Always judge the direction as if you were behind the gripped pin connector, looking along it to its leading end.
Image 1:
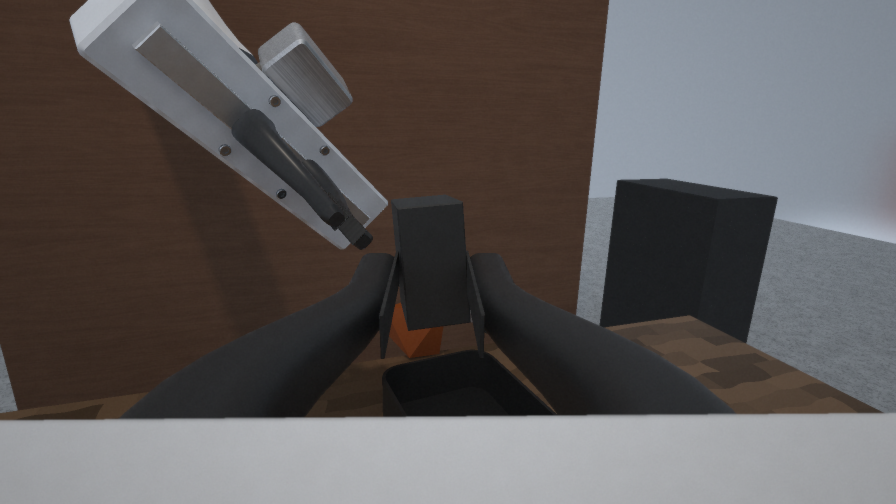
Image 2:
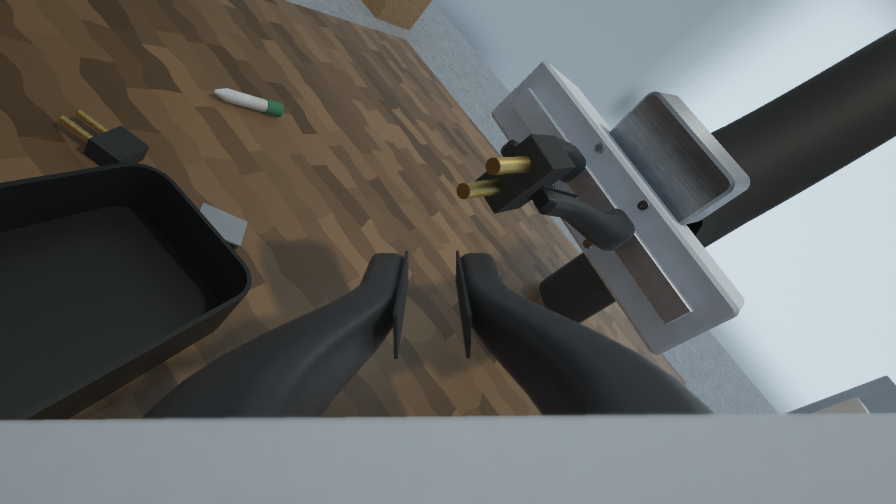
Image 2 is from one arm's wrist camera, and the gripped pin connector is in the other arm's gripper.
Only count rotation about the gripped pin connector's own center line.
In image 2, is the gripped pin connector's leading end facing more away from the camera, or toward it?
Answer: toward
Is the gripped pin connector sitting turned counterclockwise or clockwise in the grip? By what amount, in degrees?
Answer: counterclockwise, 5°
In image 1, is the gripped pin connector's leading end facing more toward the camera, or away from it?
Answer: away
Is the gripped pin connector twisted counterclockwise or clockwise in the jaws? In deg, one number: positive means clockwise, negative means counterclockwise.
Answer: -5
